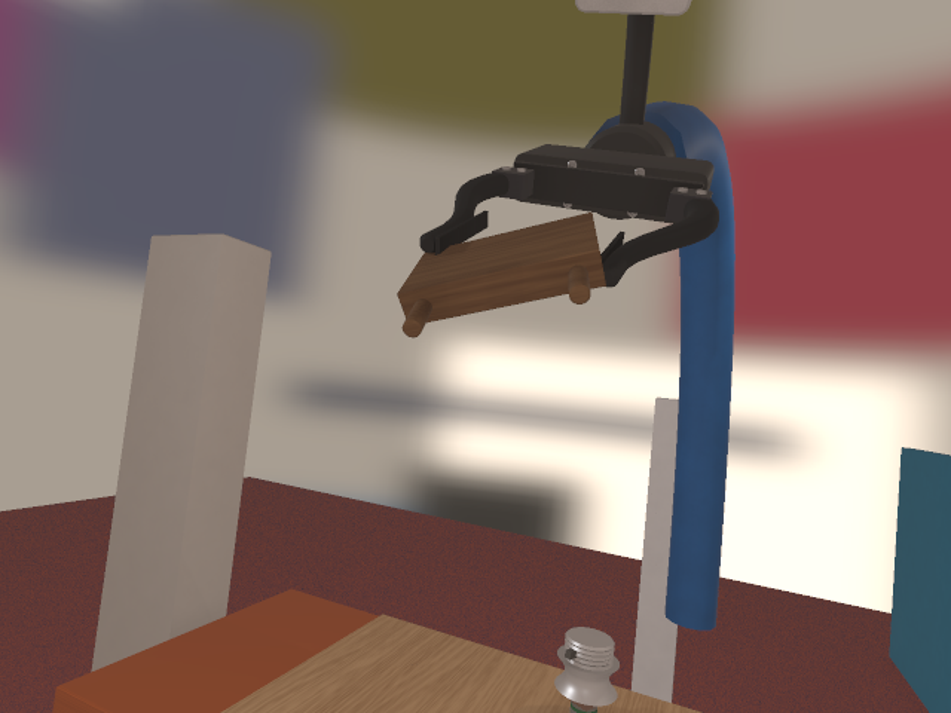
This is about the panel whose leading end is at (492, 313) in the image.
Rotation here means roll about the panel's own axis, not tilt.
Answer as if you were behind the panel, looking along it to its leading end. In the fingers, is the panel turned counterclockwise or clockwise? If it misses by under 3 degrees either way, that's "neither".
Clockwise
